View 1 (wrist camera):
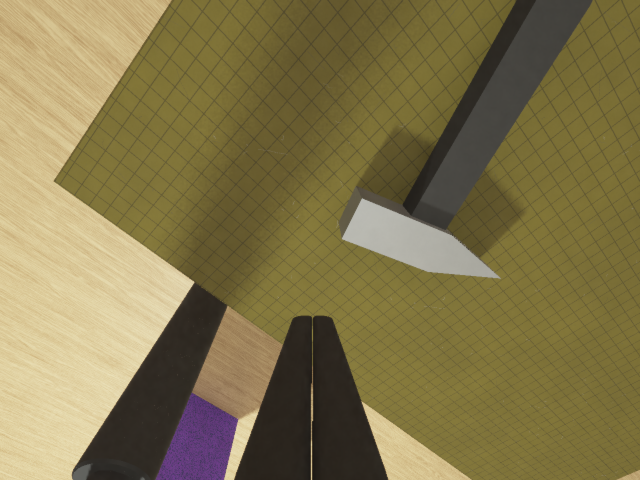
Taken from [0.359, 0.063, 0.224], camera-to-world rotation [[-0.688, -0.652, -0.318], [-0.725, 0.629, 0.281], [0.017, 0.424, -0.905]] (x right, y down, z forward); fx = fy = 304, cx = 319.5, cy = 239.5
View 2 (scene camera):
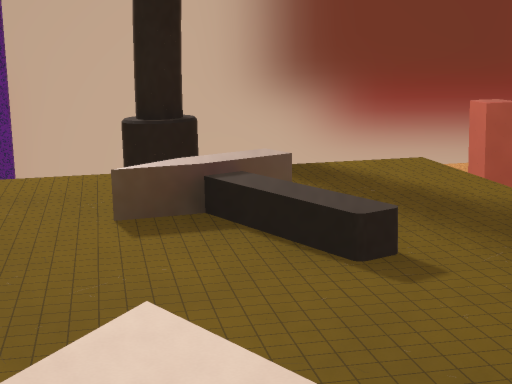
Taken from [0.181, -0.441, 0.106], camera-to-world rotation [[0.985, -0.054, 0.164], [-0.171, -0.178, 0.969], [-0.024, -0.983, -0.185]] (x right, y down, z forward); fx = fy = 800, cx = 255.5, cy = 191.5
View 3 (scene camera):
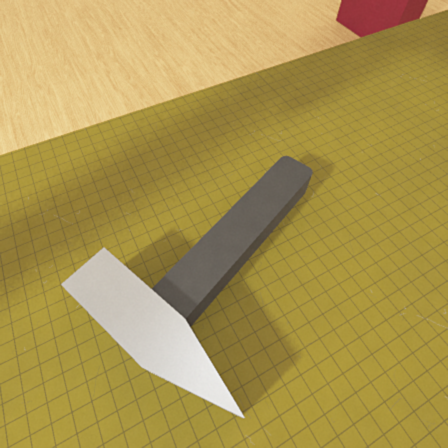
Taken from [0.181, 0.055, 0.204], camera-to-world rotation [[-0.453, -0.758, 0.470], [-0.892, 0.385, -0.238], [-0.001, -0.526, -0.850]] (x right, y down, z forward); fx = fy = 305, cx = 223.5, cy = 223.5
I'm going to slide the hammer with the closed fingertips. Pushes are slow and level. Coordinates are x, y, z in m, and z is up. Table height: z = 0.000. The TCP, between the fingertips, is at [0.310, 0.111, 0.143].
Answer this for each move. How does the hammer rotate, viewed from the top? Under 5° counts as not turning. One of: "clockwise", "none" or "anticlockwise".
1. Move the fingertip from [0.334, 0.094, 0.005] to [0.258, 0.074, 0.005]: none
